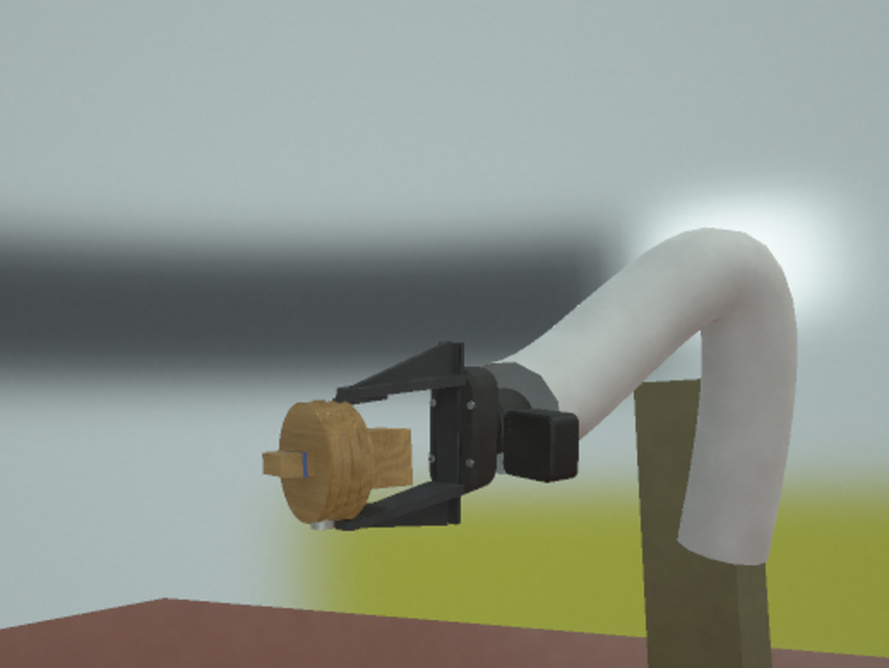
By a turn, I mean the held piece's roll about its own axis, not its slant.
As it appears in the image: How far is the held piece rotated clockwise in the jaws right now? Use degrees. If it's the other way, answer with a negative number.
-6
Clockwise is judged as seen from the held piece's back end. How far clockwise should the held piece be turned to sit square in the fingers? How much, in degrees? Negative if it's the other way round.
-6
